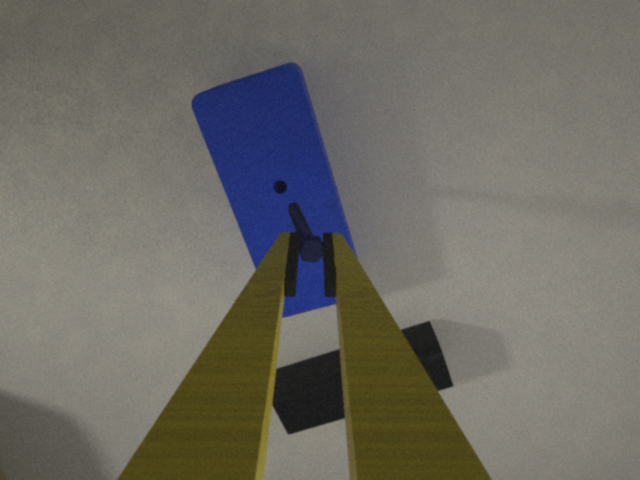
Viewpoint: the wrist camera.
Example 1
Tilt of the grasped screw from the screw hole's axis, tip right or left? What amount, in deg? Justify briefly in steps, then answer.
Tip at (293, 207)
30 mm back along its center line: (310, 246)
If it were straight, that would be at (288, 246)
The difference has a component of 21.4 px right
At about 3.9 px/mm, that's 21.4 / 3.9 = 5.5 mm
Its back end leans asin(5.5 / 30) = 11° that way, so its tip points left
Answer: 11° left
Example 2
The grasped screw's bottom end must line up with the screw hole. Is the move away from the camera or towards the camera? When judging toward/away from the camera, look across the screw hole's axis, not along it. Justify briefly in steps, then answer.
Tip at (293, 207), screw hole at (279, 187)
Gap along the axis ≈ 7.9 mm
Pushed straight in, it lands at (294, 200)
Its miss has a component of 10.1 px away from the camera
Scale that way ≈ 2.9 px/mm
Offset = 10.1 / 2.9 = 3.5 mm
Answer: Towards
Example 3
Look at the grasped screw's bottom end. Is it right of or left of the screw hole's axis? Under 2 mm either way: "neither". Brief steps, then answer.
Tip at (293, 207), screw hole at (279, 187)
Gap along the axis ≈ 7.9 mm
Pushed straight in, it lands at (294, 200)
Its miss has a component of 16.8 px right
Scale that way ≈ 3.04 px/mm
Offset = 16.8 / 3.04 = 5.5 mm
Answer: Right
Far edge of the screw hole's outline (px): (278, 193)
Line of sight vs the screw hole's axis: 17°
